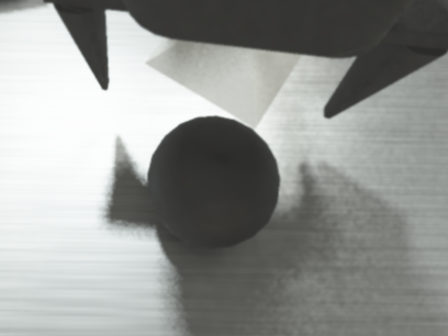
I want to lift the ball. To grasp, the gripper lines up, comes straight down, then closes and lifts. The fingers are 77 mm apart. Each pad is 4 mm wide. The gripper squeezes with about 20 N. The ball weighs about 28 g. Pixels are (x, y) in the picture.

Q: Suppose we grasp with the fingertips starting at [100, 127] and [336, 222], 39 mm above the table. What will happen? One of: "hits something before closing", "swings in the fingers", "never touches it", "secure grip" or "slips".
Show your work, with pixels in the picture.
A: Way in: clear.
The fingers overlap it by 6 mm from their tips.
They meet a corner or a slope.
That's too steep for friction to hold.
Answer: slips
